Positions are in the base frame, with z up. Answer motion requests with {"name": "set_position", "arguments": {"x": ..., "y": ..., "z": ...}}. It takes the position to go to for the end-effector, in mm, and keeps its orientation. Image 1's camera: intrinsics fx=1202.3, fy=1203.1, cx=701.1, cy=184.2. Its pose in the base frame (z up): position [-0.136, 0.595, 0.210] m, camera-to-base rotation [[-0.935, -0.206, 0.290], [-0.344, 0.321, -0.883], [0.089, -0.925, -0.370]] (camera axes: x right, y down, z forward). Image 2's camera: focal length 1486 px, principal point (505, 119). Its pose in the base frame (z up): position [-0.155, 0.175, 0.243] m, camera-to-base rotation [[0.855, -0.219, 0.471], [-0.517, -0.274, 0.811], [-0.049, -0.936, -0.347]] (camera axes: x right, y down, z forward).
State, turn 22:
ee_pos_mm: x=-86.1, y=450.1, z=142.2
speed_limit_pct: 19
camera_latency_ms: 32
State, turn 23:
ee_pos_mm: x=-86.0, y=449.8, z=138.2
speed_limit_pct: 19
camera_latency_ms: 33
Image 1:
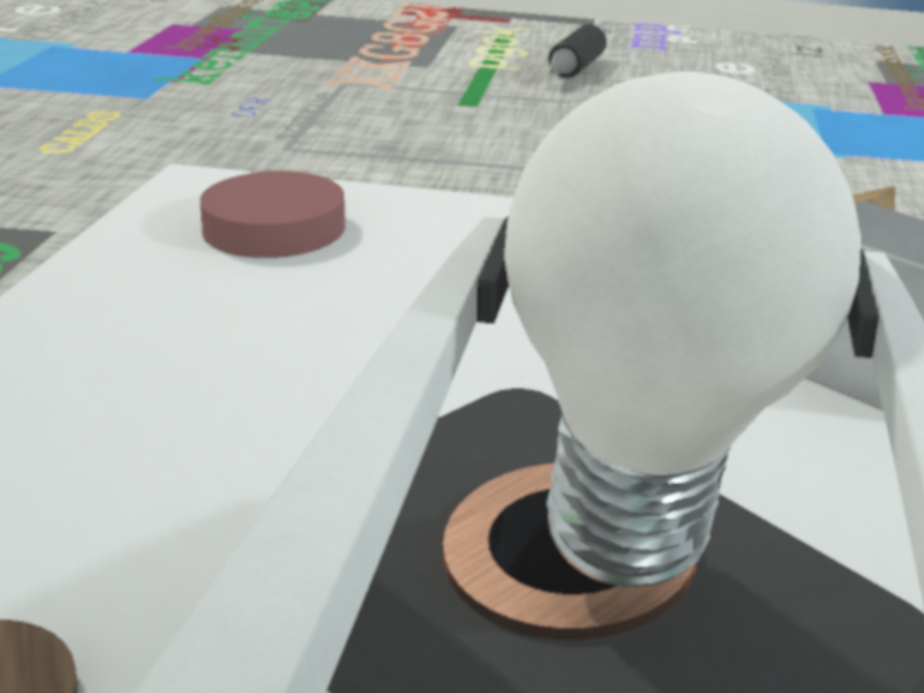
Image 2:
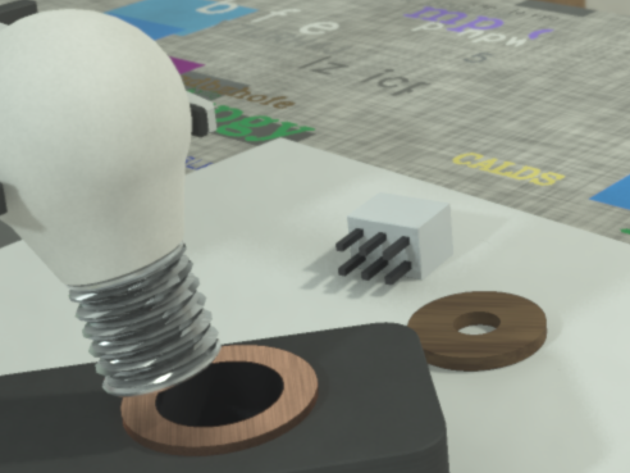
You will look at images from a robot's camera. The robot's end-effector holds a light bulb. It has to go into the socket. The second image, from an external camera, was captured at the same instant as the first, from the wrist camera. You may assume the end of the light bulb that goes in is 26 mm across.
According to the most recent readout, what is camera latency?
33 ms
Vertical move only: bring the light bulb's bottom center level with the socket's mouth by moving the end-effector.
{"name": "set_position", "arguments": {"x": -86.0, "y": 449.8, "z": 129.9}}
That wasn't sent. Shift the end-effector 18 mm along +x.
{"name": "set_position", "arguments": {"x": -68.0, "y": 449.8, "z": 138.2}}
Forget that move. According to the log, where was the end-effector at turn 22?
x=-86.1, y=450.1, z=142.2
